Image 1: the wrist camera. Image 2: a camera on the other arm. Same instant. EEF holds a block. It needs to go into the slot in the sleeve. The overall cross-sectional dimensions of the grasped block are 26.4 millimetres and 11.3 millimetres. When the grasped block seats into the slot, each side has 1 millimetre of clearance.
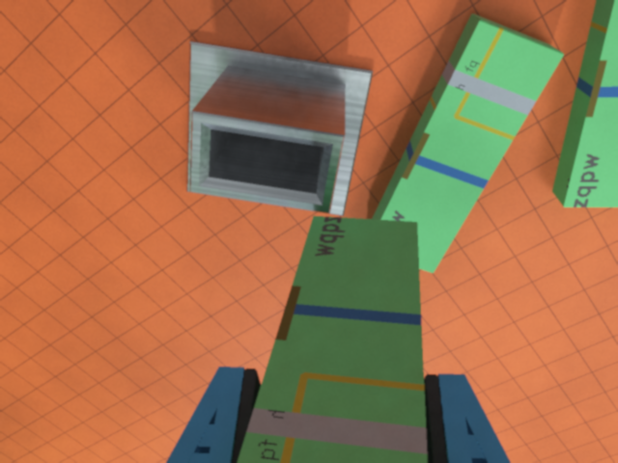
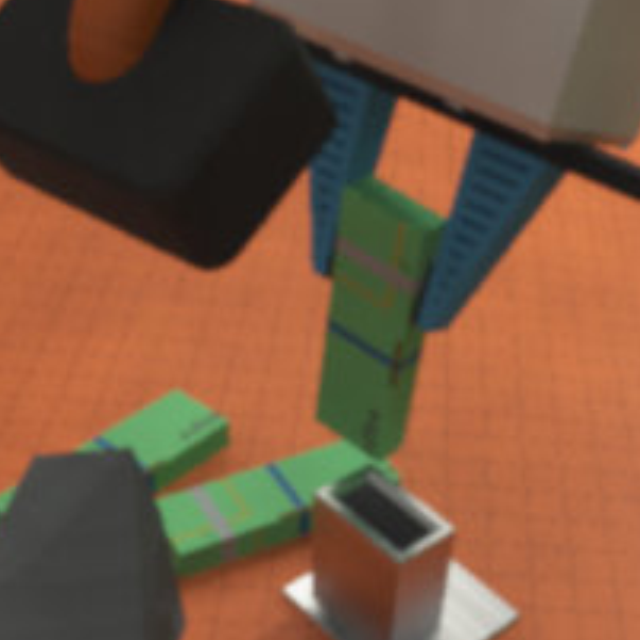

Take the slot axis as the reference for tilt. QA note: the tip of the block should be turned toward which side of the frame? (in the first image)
Left
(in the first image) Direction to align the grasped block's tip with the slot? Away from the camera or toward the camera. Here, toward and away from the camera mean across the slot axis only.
toward
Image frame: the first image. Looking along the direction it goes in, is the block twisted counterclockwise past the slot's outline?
Yes.
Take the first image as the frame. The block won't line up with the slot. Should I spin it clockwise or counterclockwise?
Spin it 9° clockwise.
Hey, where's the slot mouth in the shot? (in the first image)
[263, 165]
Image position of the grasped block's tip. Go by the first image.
[363, 236]
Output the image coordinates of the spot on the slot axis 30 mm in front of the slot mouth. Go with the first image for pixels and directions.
[243, 226]
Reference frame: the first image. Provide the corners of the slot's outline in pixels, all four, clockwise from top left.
[208, 131], [323, 150], [315, 197], [206, 180]
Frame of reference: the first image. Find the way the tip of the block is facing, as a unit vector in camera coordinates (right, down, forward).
[0.16, -0.51, 0.85]
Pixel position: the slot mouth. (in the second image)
[384, 510]
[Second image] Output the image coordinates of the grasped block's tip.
[358, 433]
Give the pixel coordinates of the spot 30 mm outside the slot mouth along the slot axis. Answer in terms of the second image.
[392, 431]
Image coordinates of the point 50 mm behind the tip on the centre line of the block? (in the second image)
[380, 303]
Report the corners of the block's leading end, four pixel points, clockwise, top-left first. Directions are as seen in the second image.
[314, 420], [338, 403], [402, 447], [379, 464]
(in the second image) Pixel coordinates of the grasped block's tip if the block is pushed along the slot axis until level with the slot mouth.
[358, 441]
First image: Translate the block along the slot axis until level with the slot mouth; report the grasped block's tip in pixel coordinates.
[363, 230]
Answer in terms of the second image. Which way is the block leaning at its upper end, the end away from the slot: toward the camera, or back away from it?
Toward the camera
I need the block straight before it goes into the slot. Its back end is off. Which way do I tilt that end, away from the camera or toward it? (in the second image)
Away from the camera.
